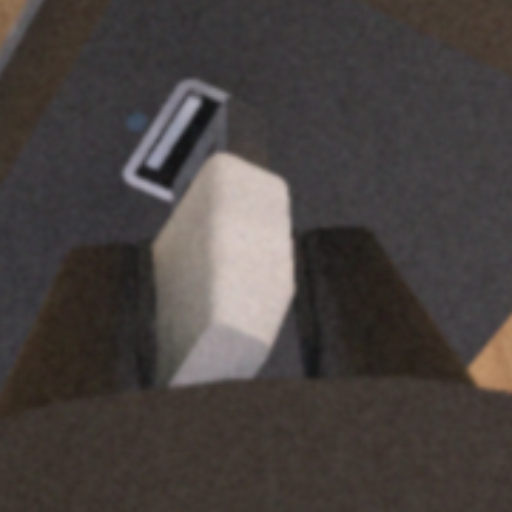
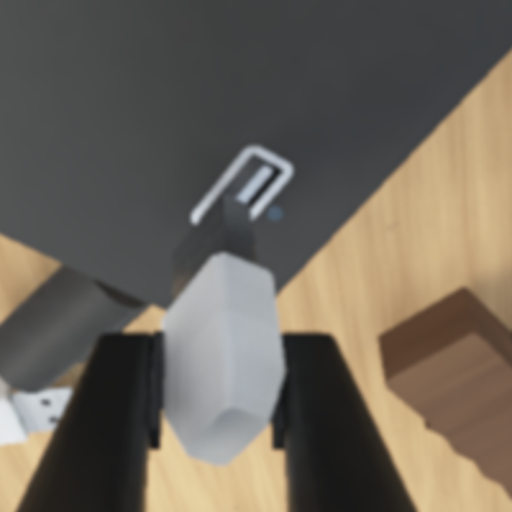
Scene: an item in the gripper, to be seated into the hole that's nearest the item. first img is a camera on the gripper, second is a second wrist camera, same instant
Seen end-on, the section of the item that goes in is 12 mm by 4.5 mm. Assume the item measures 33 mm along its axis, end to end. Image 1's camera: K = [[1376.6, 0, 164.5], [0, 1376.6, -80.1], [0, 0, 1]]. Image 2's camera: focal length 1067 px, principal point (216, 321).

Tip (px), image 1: (219, 148)
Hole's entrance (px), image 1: (180, 140)
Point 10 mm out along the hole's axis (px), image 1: (183, 198)
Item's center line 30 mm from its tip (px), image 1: (216, 350)
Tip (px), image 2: (210, 229)
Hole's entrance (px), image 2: (241, 194)
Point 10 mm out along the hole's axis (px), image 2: (242, 245)
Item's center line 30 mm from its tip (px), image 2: (225, 418)
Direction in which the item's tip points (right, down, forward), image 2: [-0.06, -0.73, 0.69]
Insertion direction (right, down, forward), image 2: [0.00, -0.70, 0.71]
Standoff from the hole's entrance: 4.7 mm
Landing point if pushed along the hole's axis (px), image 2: (210, 206)
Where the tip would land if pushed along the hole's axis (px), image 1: (216, 122)
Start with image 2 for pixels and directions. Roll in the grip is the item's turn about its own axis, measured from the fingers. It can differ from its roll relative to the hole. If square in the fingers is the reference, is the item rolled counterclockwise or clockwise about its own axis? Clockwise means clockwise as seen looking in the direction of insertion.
Clockwise
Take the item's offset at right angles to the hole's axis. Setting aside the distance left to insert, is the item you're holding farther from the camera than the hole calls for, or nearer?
Farther
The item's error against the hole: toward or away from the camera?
Away
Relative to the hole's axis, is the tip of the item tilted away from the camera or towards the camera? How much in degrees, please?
Towards, 2 deg
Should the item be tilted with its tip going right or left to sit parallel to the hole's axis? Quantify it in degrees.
Right, 3 deg
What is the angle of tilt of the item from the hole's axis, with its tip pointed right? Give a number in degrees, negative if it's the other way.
-3
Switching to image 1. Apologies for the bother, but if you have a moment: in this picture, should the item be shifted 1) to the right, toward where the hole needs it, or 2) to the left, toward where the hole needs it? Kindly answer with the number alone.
2
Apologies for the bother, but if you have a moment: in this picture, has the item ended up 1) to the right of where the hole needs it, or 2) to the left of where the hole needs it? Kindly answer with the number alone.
1
